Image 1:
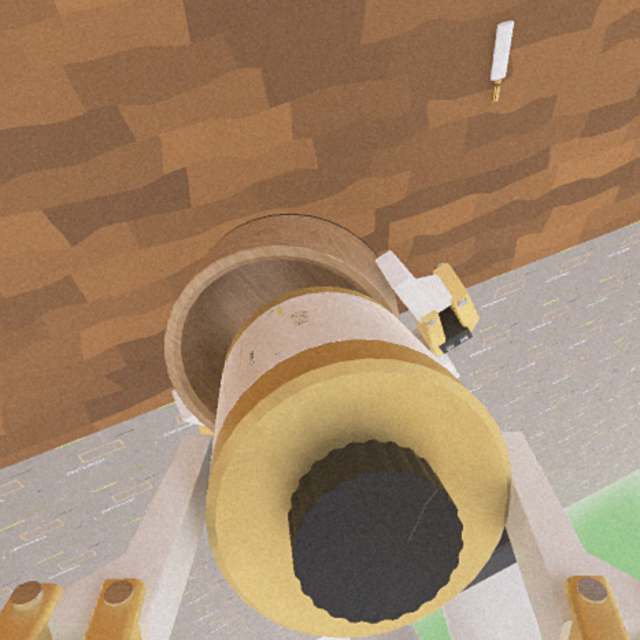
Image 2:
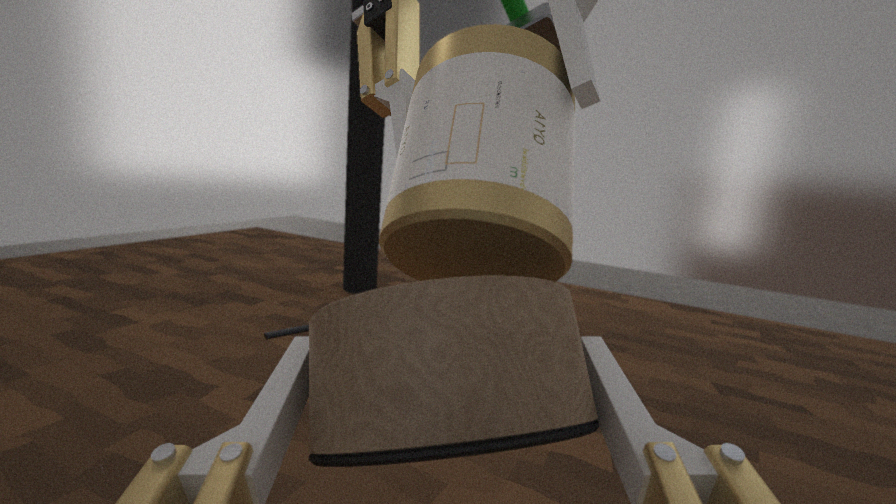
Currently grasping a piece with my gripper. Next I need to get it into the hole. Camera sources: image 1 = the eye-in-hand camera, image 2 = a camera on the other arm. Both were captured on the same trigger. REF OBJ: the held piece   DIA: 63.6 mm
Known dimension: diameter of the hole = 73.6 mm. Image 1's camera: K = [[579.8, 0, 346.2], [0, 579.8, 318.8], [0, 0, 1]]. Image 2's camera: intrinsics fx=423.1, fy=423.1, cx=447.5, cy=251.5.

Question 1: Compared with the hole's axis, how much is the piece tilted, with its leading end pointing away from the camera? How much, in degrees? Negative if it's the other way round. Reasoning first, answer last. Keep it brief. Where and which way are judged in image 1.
Leading end at [321, 380]
50 mm back along its center line: [345, 450]
If it were straight, that would be at [312, 486]
The difference has a component of 34.6 px towards the camera
At about 3.21 px/mm, that's 34.6 / 3.21 = 10.8 mm
Its tail end leans asin(10.8 / 50) = 12° that way, so its leading end points away from the camera
Answer: 12
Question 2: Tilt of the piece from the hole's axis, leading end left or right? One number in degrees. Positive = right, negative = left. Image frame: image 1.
-8
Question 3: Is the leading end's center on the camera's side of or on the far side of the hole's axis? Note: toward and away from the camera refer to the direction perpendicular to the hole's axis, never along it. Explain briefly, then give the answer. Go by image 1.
Image 1: leading end at [321, 380], hole at [284, 360]
Image 2: leading end at [472, 263], hole at [442, 315]
Let g be the gap along the axis, d the offset away from image 1's camera, and s the offset to the right in image 1
s ≈ 13.2 mm
In image 1 it looks 4.2 mm out along the axis: 0.5 g + 0.86 d - 0.06 s = 4.2
In image 2 it looks 15.6 mm out along the axis: 0.98 g + 0.16 d + 0.14 s = 15.6
Solving: g = 14.5 mm, d = -2.6 mm
Answer: Camera's side
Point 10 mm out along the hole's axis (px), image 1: [281, 375]
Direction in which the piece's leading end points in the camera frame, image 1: [-0.16, -0.24, 0.96]
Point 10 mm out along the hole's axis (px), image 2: [439, 286]
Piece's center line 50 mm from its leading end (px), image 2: [487, 144]
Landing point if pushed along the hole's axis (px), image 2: [478, 306]
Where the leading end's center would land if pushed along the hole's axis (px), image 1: [323, 358]
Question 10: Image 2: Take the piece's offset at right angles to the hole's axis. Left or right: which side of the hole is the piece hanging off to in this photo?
right
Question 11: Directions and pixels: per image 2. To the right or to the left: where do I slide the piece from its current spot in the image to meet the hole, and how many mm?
To the left, 12.1 mm
